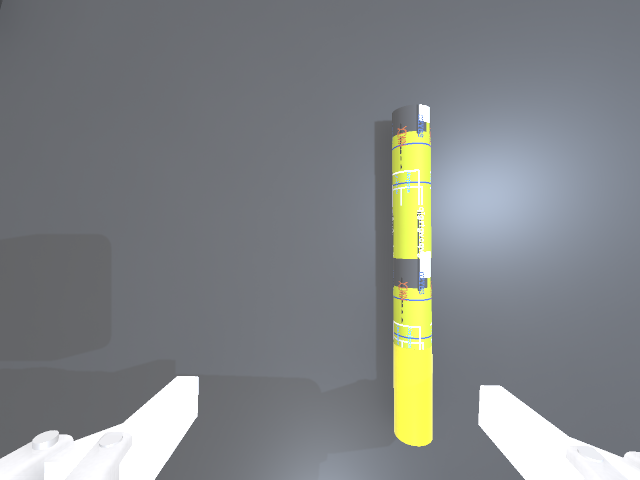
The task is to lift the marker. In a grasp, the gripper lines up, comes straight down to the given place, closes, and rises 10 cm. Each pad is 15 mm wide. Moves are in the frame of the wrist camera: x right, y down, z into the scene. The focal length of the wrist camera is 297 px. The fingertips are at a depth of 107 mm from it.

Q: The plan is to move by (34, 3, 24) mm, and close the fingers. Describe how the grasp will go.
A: It's held firmly, and lifts cleanly.

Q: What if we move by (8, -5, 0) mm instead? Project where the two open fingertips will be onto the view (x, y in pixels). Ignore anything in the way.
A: (220, 383) and (501, 391)

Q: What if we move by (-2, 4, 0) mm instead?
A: (193, 407) and (474, 415)
